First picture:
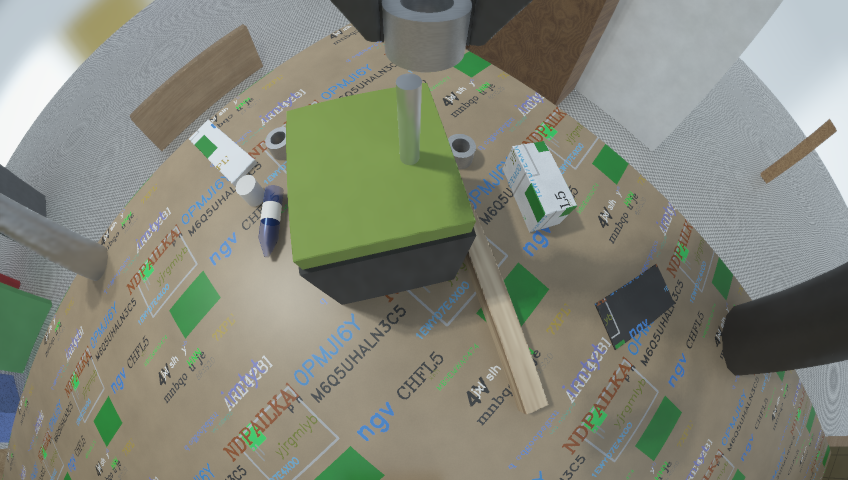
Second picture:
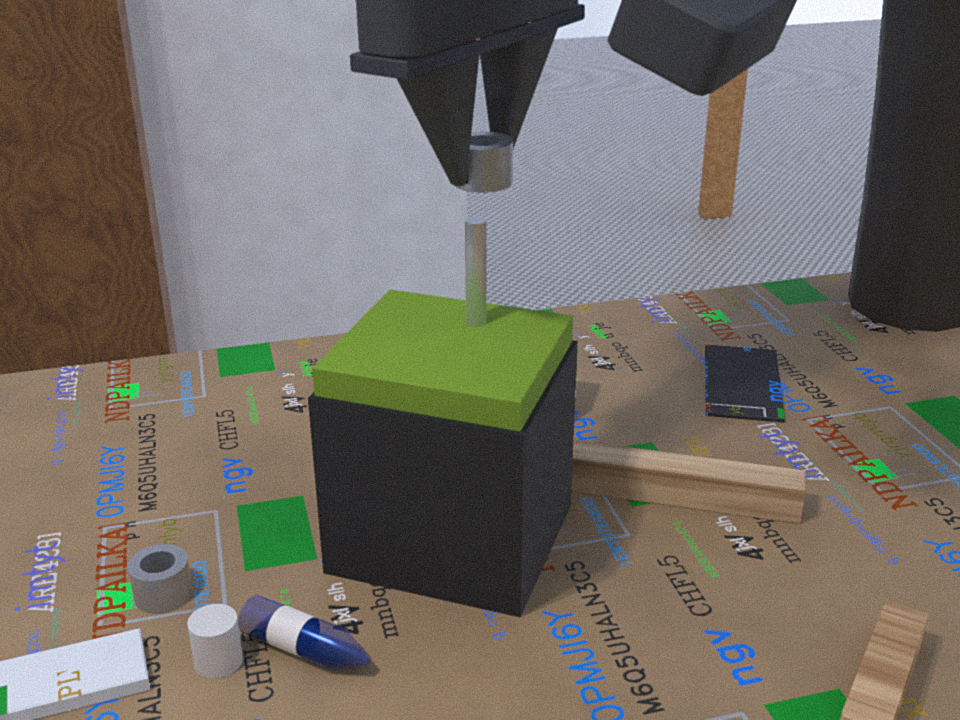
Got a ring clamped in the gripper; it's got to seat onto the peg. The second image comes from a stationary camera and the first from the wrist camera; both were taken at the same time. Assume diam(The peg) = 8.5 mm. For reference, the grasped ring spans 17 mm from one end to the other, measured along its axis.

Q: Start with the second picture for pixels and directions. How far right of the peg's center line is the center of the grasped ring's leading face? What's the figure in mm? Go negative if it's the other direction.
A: +2.7
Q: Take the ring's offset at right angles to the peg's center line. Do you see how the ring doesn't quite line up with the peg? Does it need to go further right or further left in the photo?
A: It needs to go further left.
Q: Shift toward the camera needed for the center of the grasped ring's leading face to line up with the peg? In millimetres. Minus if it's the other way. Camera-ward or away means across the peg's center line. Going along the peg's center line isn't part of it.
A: +3.9
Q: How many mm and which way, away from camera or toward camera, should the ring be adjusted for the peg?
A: 3.9 mm toward the camera.
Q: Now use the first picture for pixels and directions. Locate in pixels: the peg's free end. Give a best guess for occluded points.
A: (408, 81)
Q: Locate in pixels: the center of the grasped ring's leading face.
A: (424, 48)
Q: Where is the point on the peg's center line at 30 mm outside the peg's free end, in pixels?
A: (408, 1)
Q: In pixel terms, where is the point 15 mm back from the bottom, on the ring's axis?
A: (426, 6)
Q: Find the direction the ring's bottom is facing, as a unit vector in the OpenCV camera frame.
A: [-0.05, 0.34, 0.94]
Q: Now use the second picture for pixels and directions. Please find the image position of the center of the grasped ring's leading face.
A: (482, 182)
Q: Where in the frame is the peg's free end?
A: (475, 220)
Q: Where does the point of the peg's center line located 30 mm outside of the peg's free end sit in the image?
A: (475, 144)
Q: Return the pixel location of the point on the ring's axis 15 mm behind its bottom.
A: (482, 144)
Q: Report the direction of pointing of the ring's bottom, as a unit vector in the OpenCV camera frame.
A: [0.00, 0.88, 0.47]
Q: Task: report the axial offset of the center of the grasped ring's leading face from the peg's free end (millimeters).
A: 13.7 mm
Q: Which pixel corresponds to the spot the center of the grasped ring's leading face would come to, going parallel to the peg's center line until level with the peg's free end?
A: (482, 216)
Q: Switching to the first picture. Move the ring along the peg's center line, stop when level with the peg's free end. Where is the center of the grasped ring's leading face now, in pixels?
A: (423, 82)
